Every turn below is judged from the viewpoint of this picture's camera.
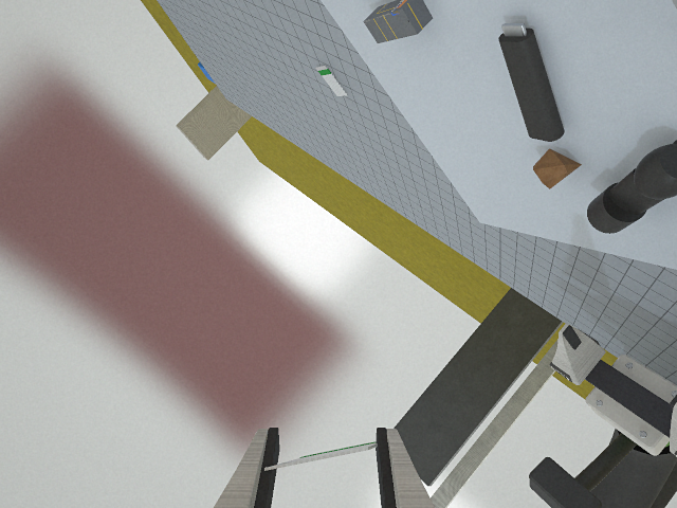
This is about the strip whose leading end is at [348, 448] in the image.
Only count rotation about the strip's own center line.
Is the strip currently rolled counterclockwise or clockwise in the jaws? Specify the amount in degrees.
Counterclockwise, 11 degrees
